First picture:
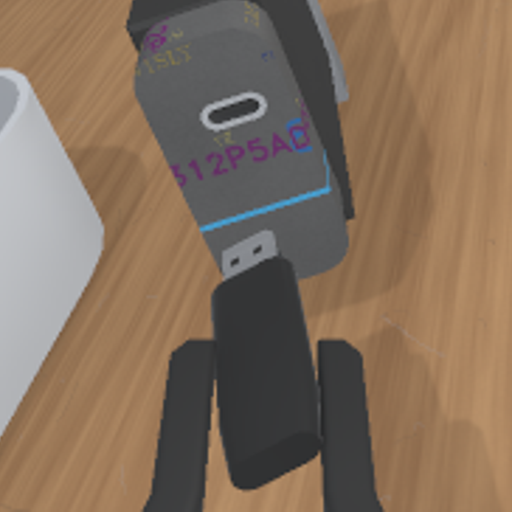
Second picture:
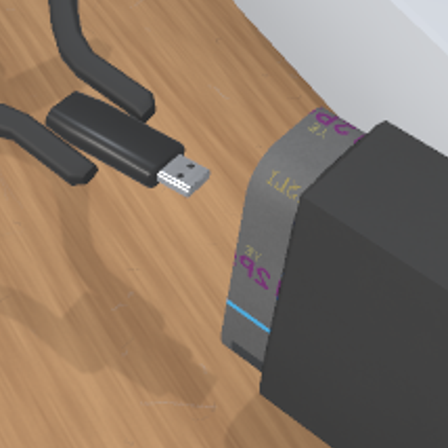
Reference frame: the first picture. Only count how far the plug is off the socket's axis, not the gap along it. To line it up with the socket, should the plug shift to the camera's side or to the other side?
the camera's side

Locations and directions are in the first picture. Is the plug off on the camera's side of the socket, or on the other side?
the other side

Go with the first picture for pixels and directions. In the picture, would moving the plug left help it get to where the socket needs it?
Yes

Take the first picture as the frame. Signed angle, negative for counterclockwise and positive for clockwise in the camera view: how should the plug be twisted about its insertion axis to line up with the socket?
7°

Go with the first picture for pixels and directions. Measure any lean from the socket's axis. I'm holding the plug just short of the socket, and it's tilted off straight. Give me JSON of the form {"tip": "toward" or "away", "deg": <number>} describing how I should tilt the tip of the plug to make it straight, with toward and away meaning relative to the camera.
{"tip": "toward", "deg": 2}

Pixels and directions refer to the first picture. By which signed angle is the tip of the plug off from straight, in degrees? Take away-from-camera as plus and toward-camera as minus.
+2°

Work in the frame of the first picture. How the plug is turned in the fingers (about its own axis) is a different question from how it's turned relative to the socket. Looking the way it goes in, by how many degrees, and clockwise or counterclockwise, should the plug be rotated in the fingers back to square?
It should be rotated 27° clockwise back to square.

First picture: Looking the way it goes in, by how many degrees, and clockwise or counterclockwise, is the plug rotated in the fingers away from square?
It's rotated 27° counterclockwise away from square.

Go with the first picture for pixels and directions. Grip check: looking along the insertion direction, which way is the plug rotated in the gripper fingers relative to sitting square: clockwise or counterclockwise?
Counterclockwise

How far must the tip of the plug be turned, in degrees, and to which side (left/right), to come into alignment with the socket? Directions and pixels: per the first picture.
6 degrees, right
